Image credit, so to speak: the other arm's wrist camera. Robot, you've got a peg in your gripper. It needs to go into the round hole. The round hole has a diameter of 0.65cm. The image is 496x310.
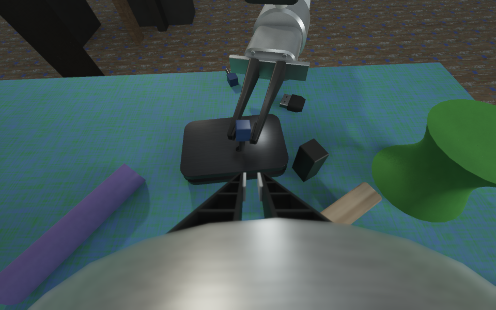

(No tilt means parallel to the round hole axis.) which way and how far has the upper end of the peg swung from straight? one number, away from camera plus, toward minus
+7°
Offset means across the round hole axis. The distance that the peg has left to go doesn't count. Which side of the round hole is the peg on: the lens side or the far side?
the lens side
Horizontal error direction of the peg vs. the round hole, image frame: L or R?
R
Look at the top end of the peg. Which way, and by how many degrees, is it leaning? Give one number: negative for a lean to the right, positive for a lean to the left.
-7°
